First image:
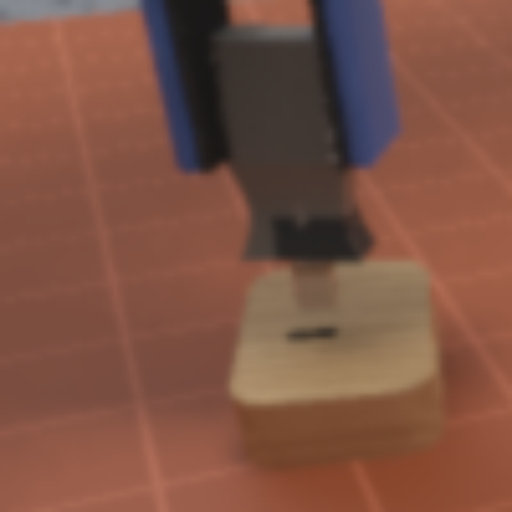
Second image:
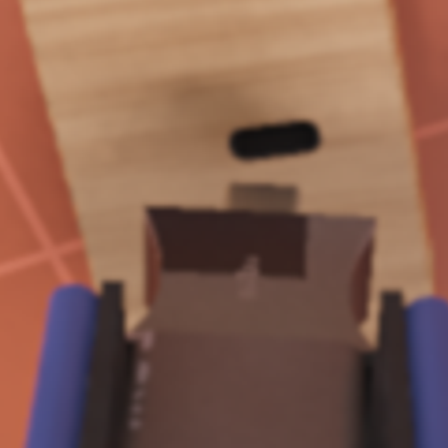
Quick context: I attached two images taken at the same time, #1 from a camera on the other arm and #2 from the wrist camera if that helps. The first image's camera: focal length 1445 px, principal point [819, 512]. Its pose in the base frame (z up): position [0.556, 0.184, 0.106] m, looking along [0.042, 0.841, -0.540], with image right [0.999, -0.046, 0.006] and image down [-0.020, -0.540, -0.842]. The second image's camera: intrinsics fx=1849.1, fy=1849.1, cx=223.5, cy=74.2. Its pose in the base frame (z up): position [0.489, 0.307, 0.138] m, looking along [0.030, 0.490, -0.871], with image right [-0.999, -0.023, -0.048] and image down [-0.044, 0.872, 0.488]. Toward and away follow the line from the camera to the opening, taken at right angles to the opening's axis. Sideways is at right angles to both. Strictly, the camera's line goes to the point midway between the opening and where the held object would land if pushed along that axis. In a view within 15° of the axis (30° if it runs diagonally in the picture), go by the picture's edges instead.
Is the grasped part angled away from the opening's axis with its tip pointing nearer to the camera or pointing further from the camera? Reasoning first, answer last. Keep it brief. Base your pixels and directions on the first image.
If it were straight, the grasped part would be seen about 67° from end-on
It's seen about 71° from end-on
Its back end leans 71 - 67 = 4° further from the camera, so its tip points nearer to the camera
Final answer: Nearer
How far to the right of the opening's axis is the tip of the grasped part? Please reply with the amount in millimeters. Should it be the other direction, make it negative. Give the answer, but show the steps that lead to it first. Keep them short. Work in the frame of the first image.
Tip at [318, 306], opening at [312, 334]
Gap along the axis ≈ 3.1 mm
Pushed straight in, it lands at [322, 325]
Its miss has a component of 11.2 px to the right
Scale that way ≈ 6.94 px/mm
Offset = 11.2 / 6.94 = 1.6 mm
Final answer: 1.6
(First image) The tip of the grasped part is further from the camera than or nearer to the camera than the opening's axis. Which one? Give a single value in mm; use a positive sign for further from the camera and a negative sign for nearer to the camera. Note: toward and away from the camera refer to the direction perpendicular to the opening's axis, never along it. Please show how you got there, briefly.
The first image: tip at [318, 306], opening at [312, 334]
The second image: tip at [263, 192], opening at [274, 140]
Let g be the gap along the axis, d the offset away from the first image's camera, and s the offset to the right in the first image
s ≈ 1.6 mm
In the first image it looks 3.9 mm out along the axis: 0.91 g + 0.41 d = 3.9
In the second image it looks 4.2 mm out along the axis: 0.52 g + 0.81 d + 0.27 s = 4.2
Solving: g = 3.1 mm, d = 2.7 mm
Final answer: 2.7
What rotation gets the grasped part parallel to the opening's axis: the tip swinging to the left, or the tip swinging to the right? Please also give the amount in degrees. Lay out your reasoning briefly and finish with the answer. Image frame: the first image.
Tip at [318, 306]
30 mm back along its center line: [288, 105]
If it were straight, that would be at [279, 109]
The difference has a component of 9.3 px to the right
At about 7.48 px/mm, that's 9.3 / 7.48 = 1.2 mm
Its back end leans asin(1.2 / 30) = 2° that way, so its tip points to the left
Final answer: Right, 2 degrees
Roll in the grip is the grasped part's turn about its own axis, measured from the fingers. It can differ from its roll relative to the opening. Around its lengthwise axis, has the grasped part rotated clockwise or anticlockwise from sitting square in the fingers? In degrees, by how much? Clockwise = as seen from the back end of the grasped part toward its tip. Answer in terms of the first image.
0 degrees
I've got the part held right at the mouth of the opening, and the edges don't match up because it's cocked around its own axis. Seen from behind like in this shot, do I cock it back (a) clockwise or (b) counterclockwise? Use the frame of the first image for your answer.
b
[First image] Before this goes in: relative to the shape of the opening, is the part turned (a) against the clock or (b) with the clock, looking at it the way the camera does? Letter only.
b
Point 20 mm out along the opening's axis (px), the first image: [286, 207]
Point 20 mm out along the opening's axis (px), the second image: [268, 287]
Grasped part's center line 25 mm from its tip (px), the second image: [246, 415]
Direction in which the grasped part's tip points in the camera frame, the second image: [0.07, -0.56, 0.83]
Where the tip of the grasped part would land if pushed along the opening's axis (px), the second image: [264, 172]
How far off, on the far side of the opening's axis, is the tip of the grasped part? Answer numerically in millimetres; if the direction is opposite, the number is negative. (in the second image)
3.0
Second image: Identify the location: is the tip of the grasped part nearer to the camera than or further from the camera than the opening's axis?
Further
